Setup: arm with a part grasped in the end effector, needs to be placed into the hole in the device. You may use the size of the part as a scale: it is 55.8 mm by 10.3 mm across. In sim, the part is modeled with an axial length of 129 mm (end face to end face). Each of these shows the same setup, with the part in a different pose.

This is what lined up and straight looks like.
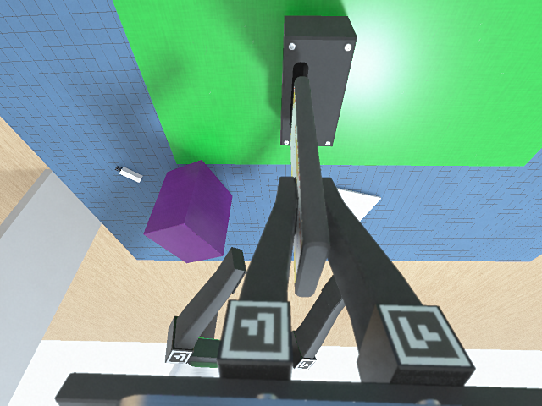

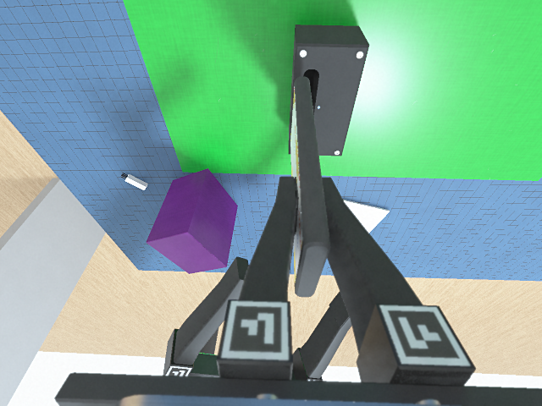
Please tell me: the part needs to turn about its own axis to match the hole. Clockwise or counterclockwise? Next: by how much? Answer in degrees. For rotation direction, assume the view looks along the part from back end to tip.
0 degrees
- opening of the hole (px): [307, 106]
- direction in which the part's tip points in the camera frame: [0.03, -0.78, 0.63]

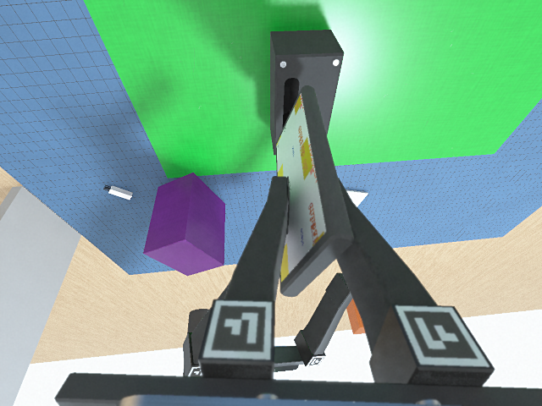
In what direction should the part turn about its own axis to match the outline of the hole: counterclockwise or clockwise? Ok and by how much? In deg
counterclockwise, 21 degrees
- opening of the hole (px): [290, 111]
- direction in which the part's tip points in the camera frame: [0.00, -0.73, 0.68]
